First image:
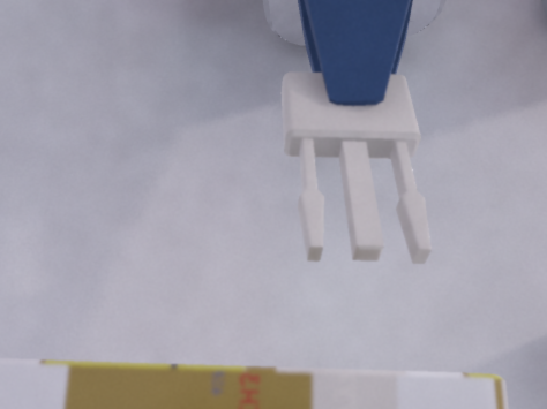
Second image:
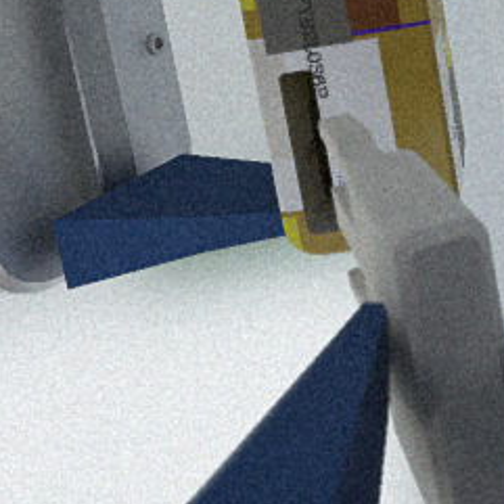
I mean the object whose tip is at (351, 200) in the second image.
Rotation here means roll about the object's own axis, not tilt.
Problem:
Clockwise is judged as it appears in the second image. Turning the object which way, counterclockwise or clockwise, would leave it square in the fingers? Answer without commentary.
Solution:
clockwise
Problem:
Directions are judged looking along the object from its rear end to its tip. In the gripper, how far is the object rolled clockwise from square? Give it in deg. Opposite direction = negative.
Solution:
-11
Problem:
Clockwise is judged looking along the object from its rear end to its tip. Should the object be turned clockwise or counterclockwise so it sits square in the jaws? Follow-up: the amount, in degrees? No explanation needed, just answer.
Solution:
11° clockwise
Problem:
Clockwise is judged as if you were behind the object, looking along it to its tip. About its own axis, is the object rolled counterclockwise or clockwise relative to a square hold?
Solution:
counterclockwise
